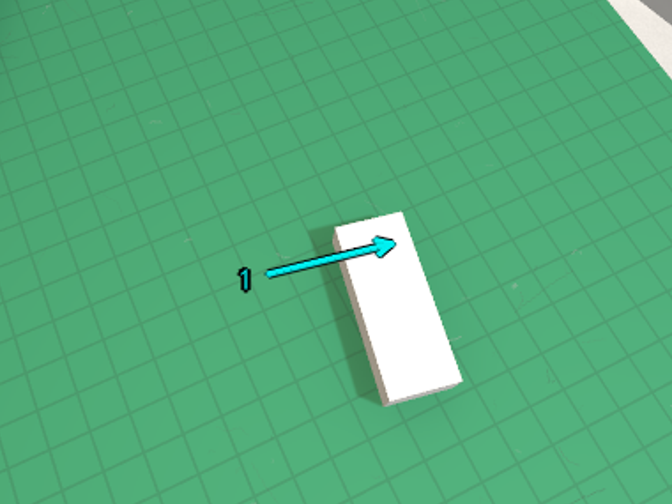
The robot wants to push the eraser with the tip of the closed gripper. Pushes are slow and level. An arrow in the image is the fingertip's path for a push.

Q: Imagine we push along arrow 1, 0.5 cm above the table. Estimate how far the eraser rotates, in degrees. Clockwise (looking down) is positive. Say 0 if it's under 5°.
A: 40
